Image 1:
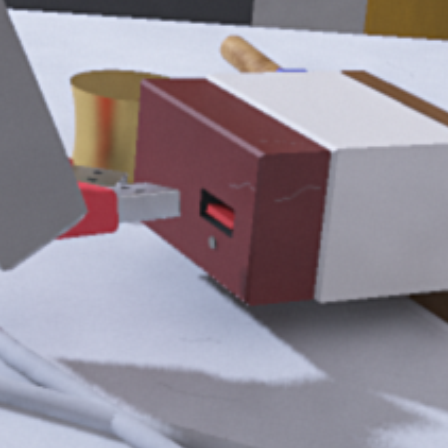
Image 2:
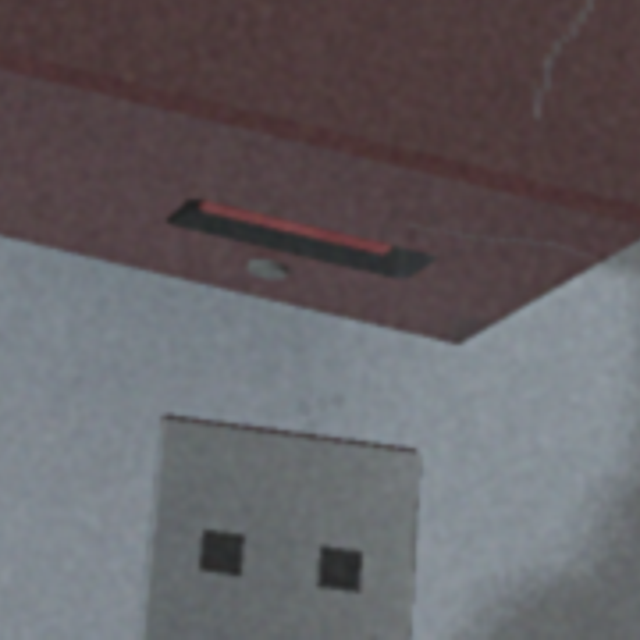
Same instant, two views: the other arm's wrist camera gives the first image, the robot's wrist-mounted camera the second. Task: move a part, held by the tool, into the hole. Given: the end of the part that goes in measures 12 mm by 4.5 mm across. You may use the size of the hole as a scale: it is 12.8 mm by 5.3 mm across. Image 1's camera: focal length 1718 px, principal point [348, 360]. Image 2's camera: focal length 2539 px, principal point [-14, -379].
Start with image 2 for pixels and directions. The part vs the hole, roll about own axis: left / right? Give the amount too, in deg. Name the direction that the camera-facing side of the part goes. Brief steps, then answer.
Across its tip, its midline runs from [158, 421] to [416, 456]
Matched to the hole, that would run from [162, 416] to [410, 460]
So it's rolled about 12° left
Answer: Left, 12°
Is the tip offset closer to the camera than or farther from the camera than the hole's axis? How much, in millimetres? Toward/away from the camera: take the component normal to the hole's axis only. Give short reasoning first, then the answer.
Image 2: tip at [287, 438], hole at [299, 239]
Image 1: tip at [163, 199], hole at [216, 212]
Let g be the gap along the axis, d the offset away from image 2's camera, and s the offset to the right in image 2
s ≈ 0.6 mm
In image 2 it looks 9.0 mm out along the axis: 0.96 g + 0.29 d = 9.0
In image 1 it looks -2.8 mm across the axis (down is positive): 1.0 d + 0.09 s = -2.8
Solving: g = 10.2 mm, d = -2.9 mm
Answer: Closer, 2.9 mm
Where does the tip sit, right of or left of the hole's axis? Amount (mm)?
Right, 0.6 mm
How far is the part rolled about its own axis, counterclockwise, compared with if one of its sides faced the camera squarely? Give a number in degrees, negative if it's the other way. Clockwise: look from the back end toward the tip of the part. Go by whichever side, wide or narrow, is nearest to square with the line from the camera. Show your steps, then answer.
Across its tip, its midline runs from [158, 421] to [416, 456]
Square to the camera, that would run from [158, 422] to [417, 454]
So it's rolled about 4° clockwise
Answer: -4
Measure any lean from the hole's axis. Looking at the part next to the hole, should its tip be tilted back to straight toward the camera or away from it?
Its tip should be tilted back away from the camera.
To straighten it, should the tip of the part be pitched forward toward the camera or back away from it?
The tip should be pitched back away from the camera.
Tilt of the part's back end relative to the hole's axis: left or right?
Right
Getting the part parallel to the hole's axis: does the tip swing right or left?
Right
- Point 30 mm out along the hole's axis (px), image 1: [54, 223]
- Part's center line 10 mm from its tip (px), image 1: [110, 205]
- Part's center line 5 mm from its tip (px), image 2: [278, 551]
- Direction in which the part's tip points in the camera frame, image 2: [0.14, -0.88, 0.45]
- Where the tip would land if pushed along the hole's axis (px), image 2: [313, 224]
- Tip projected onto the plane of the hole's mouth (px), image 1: [217, 195]
